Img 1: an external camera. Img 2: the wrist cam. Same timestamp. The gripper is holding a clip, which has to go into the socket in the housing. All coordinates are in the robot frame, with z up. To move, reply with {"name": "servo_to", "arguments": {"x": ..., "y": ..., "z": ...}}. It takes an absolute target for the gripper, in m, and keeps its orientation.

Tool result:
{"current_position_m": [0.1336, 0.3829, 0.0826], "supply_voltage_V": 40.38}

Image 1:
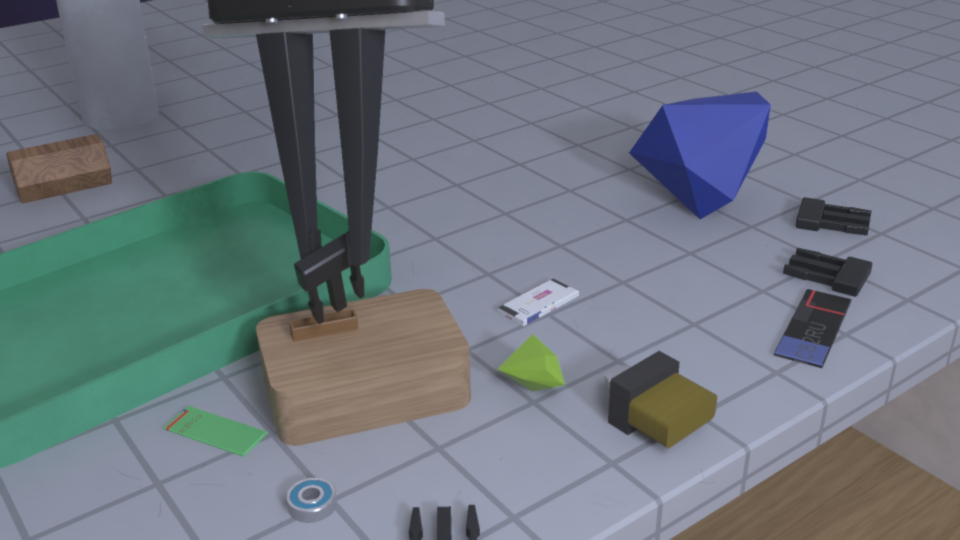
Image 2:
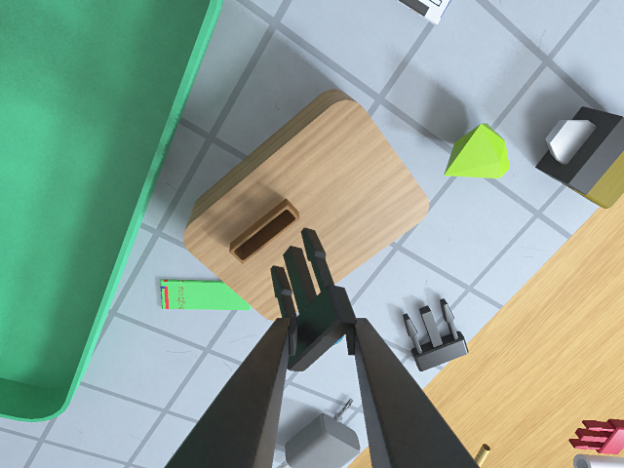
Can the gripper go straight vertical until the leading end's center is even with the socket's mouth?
{"name": "servo_to", "arguments": {"x": 0.1336, "y": 0.3829, "z": 0.0719}}
